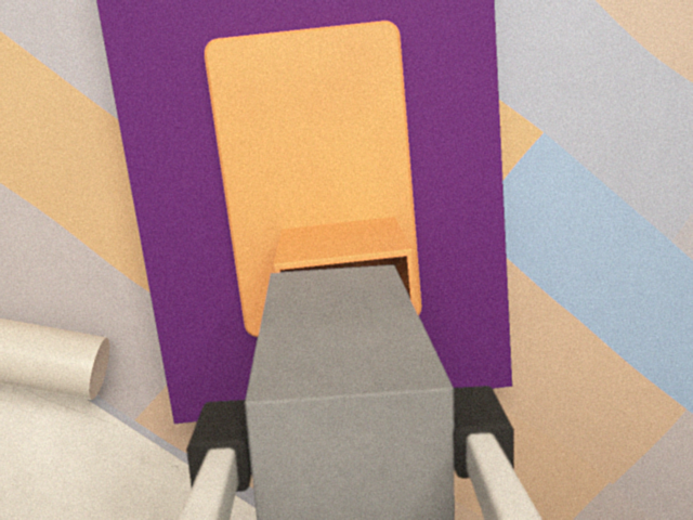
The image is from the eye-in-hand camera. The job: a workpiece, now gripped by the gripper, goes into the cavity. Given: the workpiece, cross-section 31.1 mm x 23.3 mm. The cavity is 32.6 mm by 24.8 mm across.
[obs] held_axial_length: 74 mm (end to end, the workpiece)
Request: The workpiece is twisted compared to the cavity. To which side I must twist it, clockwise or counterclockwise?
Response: Counterclockwise
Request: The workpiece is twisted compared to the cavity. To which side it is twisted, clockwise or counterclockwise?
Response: Clockwise
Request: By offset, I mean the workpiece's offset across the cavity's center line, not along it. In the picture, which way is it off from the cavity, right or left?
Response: left
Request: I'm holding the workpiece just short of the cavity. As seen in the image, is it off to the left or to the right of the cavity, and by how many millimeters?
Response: To the left, 3.6 mm
